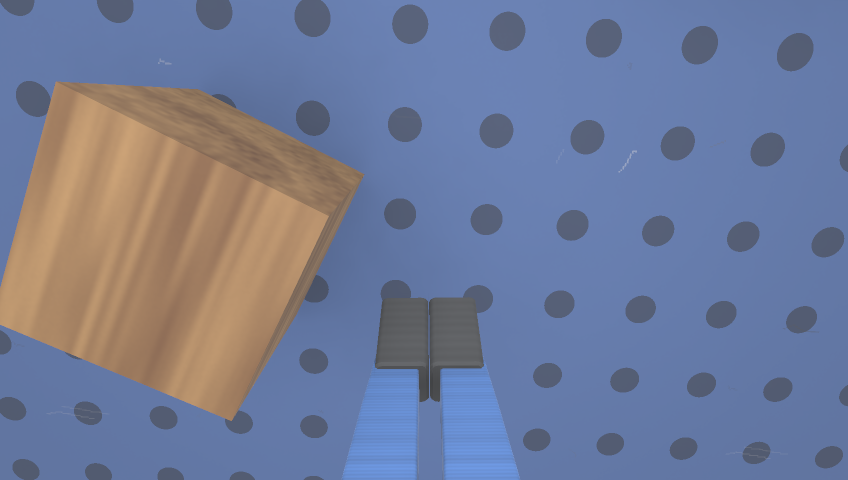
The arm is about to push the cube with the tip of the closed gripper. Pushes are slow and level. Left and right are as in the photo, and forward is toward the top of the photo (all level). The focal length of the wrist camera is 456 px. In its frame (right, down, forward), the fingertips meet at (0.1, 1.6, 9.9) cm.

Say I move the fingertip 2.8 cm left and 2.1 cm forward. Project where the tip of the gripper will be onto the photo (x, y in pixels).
(290, 220)

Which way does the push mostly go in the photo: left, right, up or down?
left

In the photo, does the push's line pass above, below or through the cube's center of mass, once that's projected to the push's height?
Above it

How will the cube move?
It slides, and turns counterclockwise by about 20° (seen from above).

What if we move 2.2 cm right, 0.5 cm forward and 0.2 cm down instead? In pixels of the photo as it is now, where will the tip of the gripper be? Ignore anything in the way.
(531, 292)
